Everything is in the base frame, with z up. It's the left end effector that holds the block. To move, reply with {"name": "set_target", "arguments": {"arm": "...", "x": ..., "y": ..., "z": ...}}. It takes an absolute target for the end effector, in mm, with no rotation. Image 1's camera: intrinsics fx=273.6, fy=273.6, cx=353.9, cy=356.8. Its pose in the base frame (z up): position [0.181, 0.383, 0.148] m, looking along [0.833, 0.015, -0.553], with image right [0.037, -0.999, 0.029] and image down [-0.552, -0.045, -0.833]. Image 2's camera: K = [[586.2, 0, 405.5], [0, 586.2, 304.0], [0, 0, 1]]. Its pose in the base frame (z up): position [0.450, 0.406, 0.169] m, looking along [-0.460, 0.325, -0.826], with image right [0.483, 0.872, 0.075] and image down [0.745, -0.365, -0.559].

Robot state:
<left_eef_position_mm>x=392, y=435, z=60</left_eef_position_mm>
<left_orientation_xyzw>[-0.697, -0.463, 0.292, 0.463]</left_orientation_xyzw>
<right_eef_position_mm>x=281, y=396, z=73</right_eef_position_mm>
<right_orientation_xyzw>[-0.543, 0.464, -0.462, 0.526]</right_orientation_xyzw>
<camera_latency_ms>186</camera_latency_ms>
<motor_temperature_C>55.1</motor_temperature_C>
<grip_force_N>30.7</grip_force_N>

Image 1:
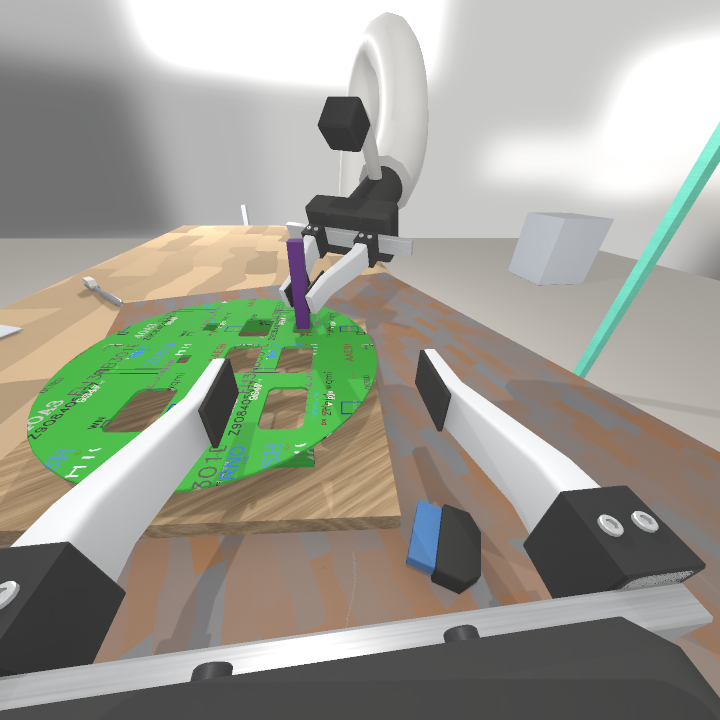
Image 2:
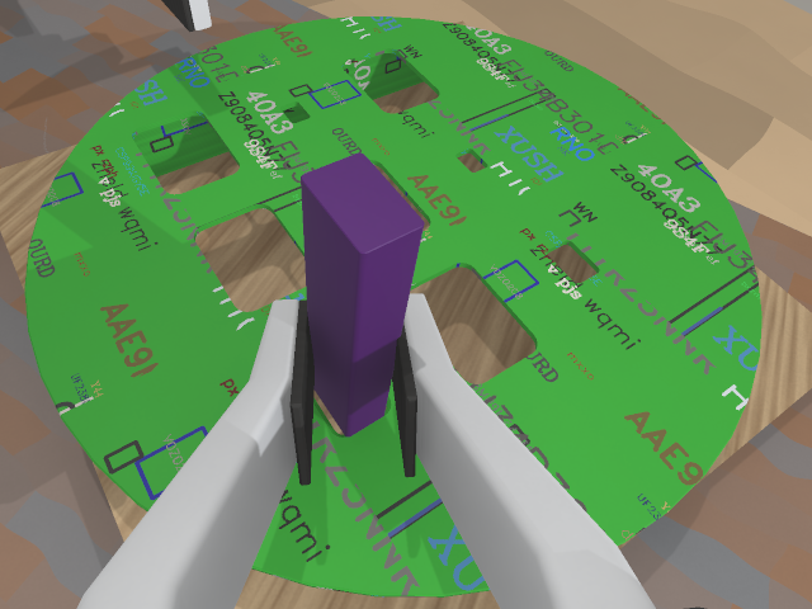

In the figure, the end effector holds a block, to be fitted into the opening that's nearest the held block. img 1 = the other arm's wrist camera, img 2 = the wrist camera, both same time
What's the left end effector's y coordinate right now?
435 mm
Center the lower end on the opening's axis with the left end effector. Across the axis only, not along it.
{"name": "set_target", "arguments": {"arm": "left", "x": 389, "y": 435, "z": 60}}
